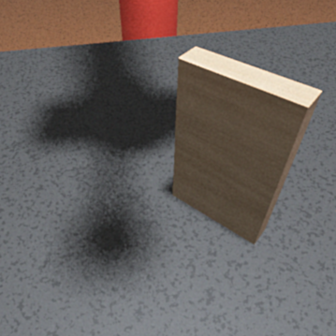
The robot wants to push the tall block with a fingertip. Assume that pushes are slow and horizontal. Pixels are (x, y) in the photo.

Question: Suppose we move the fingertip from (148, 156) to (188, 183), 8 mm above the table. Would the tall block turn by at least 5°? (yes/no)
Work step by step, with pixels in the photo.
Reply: In the photo, it goes mostly right.
The center of mass is at (228, 156). Projected to the push's height, it's at (218, 204).
The push's line passes through the center of mass.
Pushing right, through the center of mass, slides it with almost no turn.
Answer: no
